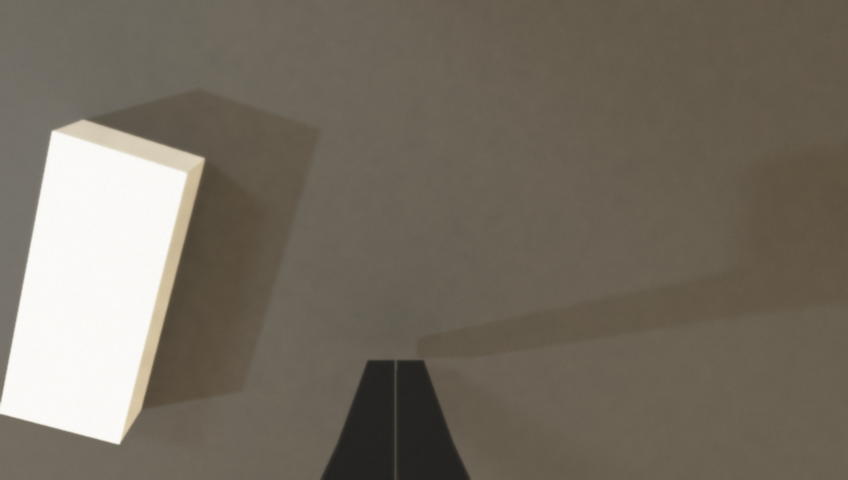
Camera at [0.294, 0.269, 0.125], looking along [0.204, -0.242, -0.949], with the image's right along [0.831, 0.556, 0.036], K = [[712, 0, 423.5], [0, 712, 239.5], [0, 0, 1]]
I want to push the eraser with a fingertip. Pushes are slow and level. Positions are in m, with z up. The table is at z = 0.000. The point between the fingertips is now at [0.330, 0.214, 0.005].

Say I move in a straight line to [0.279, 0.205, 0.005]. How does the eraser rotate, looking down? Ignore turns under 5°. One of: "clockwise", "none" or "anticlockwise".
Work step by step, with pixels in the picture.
The push goes from [395, 368] to [127, 268].
In the picture, it goes mostly left.
The center of mass is at [101, 286].
The push's line passes above the center of mass.
Pushing left, above the center of mass, turns it counterclockwise.
Answer: anticlockwise

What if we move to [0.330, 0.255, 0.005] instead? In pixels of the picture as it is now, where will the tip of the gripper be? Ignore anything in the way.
[524, 191]

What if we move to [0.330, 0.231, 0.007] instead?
[445, 305]
